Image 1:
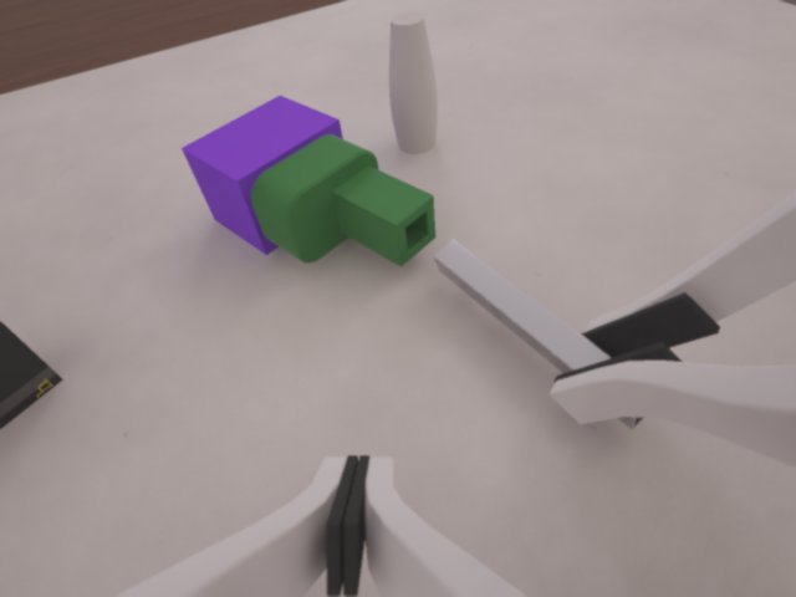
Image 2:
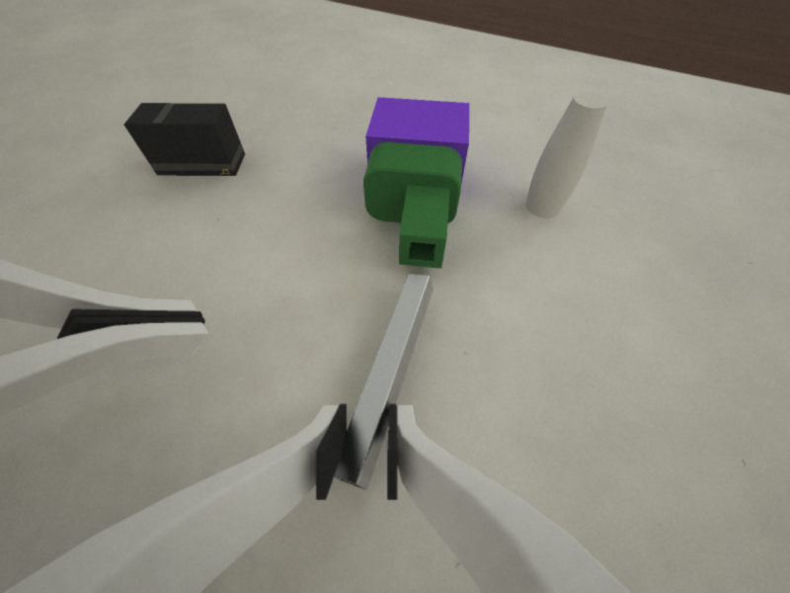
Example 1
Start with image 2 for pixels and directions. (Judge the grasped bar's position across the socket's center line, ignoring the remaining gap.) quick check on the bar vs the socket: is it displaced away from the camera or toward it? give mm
away from the camera, 5.5 mm
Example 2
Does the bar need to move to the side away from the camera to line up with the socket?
No
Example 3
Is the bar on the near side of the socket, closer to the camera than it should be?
No
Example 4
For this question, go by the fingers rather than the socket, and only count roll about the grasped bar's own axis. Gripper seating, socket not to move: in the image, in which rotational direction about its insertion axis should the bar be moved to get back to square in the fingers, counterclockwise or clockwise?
Clockwise
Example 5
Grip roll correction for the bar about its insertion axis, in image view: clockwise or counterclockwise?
clockwise
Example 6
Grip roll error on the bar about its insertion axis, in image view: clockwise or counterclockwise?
counterclockwise
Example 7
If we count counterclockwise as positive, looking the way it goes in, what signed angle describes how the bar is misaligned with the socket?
15.1°
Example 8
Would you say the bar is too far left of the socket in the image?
No
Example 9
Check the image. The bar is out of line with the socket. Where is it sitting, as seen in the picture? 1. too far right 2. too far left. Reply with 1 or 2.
1
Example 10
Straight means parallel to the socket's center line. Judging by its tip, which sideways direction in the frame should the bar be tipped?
Left
